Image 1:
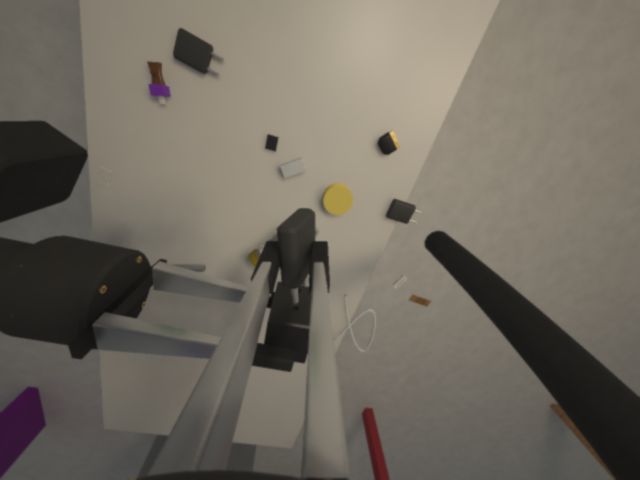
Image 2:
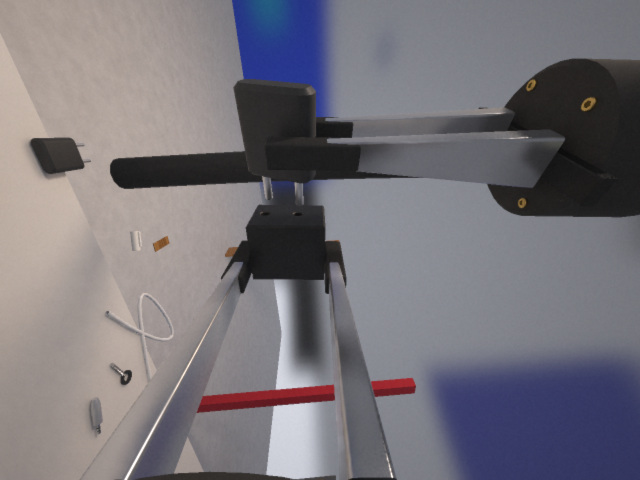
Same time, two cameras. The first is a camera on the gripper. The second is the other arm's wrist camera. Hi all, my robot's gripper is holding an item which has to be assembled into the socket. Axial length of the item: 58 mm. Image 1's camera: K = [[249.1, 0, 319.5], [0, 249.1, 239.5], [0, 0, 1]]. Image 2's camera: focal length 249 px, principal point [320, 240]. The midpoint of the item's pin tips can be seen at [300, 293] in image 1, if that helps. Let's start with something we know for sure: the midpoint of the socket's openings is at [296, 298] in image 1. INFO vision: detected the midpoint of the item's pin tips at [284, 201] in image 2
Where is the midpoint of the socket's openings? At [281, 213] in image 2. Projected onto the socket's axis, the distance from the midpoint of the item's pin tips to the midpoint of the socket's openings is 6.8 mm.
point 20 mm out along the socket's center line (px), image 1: [301, 276]
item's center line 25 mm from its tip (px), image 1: [299, 263]
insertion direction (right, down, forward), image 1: [-0.22, 0.86, 0.45]
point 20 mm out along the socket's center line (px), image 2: [279, 179]
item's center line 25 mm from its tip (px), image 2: [280, 159]
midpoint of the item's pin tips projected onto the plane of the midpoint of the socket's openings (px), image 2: [284, 212]
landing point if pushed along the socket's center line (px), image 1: [298, 300]
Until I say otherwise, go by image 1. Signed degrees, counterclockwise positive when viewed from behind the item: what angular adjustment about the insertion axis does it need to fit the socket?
+18
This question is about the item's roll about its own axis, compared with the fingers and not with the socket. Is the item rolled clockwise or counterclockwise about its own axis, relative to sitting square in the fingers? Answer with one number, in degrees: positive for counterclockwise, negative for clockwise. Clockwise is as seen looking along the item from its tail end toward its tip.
-18
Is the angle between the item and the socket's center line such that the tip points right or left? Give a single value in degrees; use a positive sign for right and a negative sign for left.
12
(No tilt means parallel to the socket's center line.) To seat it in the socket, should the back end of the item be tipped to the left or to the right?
right
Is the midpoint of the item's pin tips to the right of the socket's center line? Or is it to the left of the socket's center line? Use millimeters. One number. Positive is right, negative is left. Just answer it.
2.3
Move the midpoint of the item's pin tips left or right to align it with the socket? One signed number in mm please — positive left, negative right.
2.3
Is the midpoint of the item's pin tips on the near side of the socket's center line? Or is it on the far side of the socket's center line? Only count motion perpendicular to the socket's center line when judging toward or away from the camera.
near side
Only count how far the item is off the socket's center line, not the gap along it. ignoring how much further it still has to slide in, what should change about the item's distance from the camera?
make it farther
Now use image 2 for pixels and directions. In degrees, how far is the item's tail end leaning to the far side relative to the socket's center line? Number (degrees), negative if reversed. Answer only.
-12
